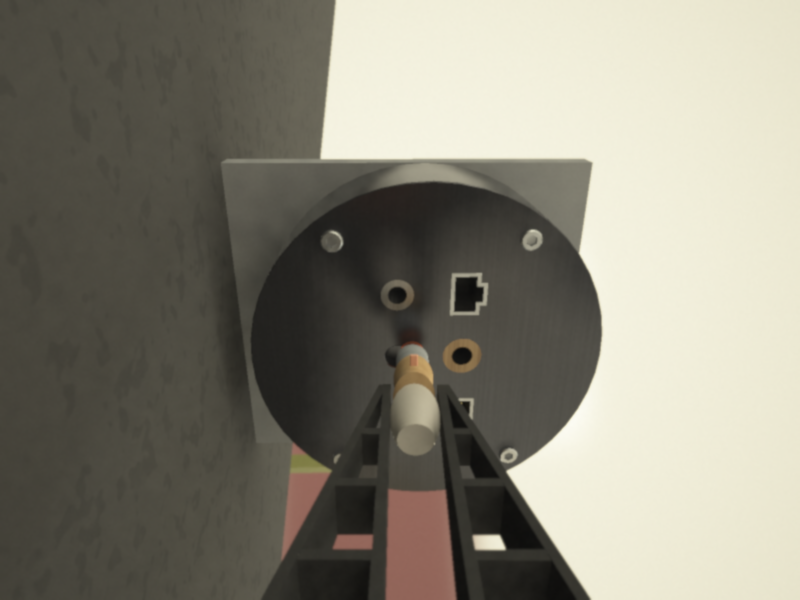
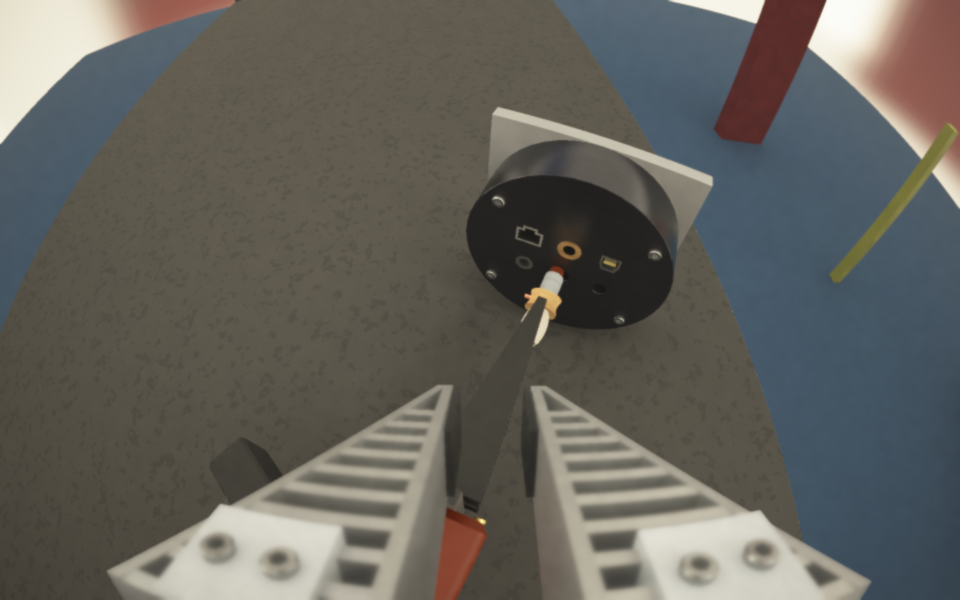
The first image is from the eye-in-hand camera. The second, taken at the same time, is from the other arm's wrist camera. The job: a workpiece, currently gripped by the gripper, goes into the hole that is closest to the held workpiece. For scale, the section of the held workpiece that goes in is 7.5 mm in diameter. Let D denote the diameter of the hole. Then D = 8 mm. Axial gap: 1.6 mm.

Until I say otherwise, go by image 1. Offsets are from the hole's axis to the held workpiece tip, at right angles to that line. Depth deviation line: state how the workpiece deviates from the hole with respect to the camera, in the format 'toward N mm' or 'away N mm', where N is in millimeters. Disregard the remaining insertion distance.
toward 2.5 mm
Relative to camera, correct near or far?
Far
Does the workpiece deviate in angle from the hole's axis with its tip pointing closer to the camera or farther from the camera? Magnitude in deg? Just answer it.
farther, 2.0°
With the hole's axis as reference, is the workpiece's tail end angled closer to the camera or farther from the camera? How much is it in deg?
closer, 2.0°
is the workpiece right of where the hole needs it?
yes
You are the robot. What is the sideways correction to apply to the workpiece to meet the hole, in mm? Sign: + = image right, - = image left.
-5.0 mm
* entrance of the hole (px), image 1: (397, 356)
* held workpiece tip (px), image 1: (411, 351)
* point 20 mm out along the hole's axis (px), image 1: (399, 390)
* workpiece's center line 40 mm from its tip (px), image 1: (415, 423)
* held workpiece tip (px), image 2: (557, 270)
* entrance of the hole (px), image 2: (561, 275)
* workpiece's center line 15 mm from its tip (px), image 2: (548, 291)
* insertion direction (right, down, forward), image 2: [0.38, -0.75, 0.54]
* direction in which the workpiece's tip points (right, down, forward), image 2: [0.41, -0.77, 0.50]
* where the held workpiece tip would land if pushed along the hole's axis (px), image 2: (558, 268)
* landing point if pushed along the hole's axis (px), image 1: (411, 348)
